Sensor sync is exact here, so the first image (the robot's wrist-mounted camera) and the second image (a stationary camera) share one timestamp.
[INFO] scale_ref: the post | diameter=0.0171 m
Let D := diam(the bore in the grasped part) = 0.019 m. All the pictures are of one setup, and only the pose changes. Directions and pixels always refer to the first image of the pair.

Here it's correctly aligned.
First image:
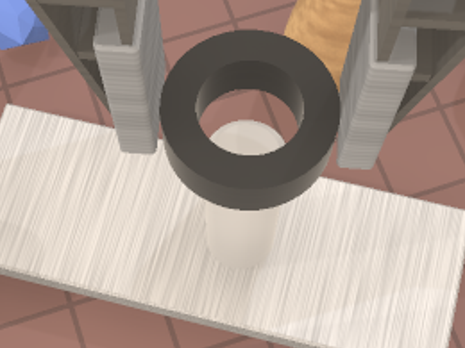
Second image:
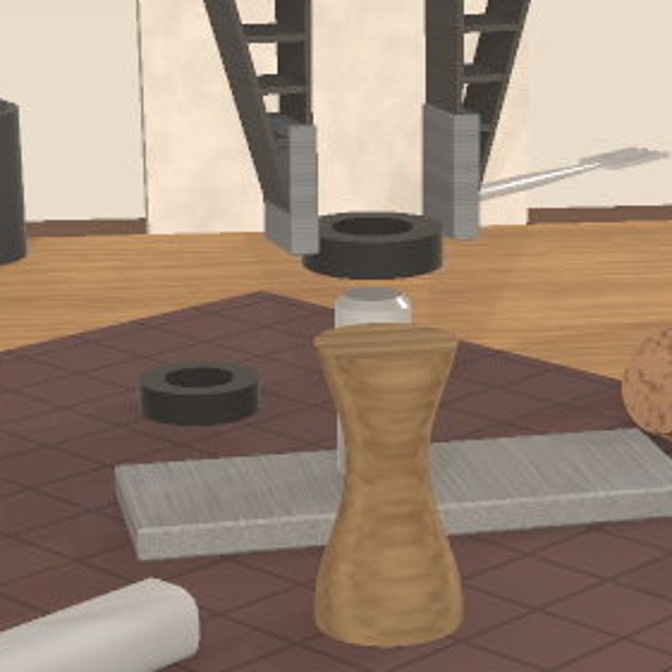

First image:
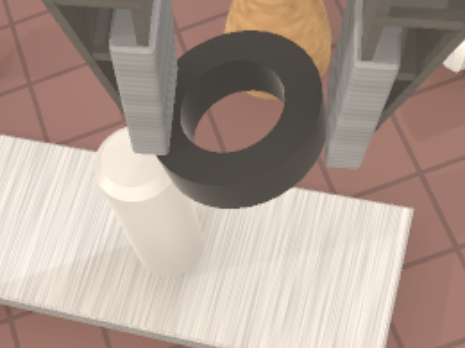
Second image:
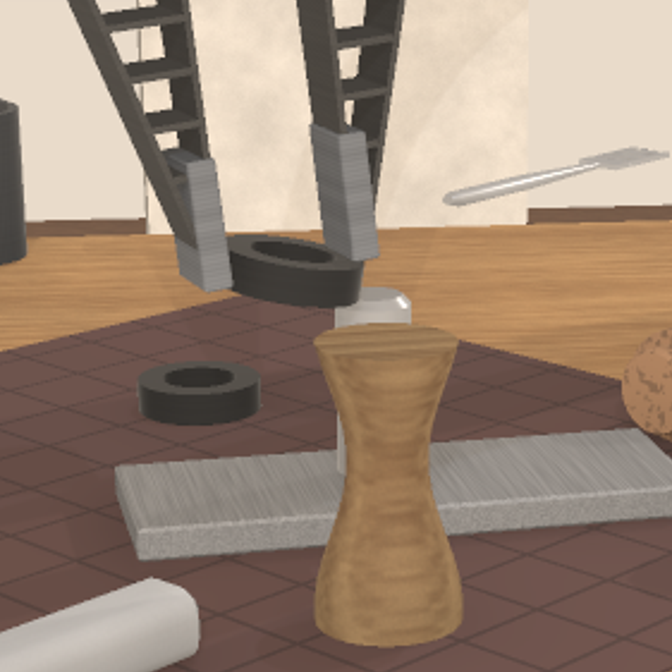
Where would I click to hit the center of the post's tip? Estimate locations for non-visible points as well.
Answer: (133, 157)

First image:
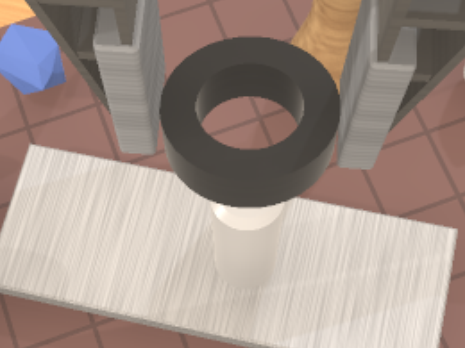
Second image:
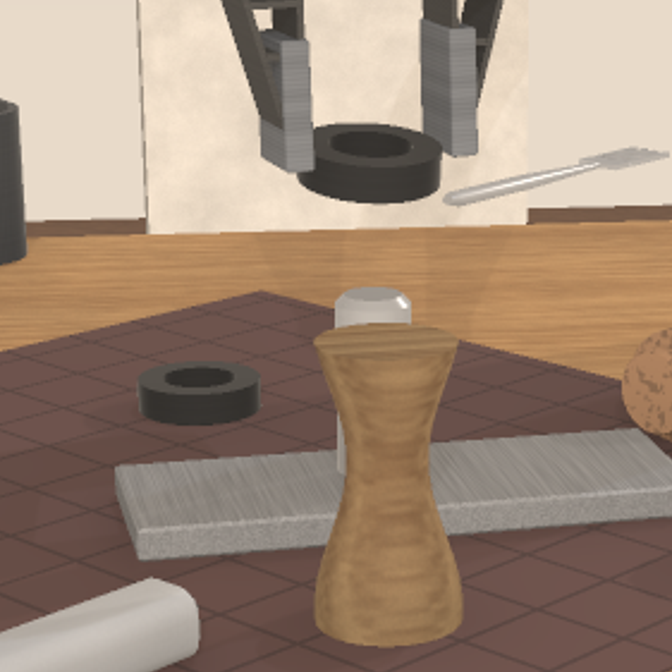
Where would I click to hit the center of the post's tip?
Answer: (247, 191)
